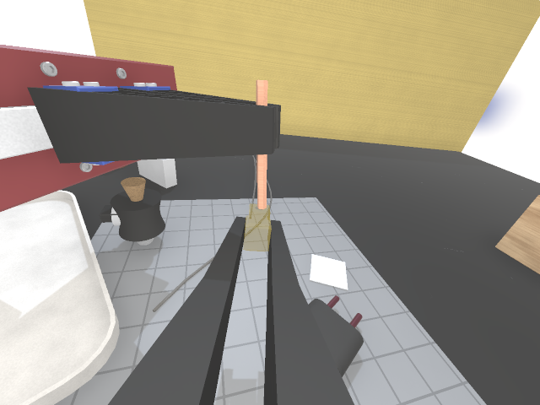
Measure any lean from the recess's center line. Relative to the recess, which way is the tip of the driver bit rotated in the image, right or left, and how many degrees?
Right, 5 degrees
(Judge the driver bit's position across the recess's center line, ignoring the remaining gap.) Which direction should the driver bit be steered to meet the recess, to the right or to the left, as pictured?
It should be steered to the left.
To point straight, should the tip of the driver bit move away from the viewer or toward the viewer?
toward
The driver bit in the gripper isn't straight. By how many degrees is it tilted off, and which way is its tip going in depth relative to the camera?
5°, tip away from the camera
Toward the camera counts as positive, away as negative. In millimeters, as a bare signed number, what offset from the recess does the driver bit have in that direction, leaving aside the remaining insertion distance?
6
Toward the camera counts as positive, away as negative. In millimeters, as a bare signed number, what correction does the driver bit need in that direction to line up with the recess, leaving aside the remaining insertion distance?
-6
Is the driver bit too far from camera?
No
